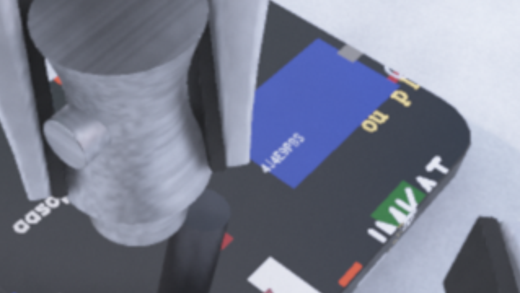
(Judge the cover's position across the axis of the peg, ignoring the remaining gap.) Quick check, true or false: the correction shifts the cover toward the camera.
False

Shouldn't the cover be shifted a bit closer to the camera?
No

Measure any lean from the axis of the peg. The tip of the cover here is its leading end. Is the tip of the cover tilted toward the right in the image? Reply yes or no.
yes

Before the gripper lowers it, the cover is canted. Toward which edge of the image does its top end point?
Left

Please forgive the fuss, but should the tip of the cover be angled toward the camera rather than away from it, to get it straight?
Yes

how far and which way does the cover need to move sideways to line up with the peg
8 mm right

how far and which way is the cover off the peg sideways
8 mm left

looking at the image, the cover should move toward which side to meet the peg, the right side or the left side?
the right side
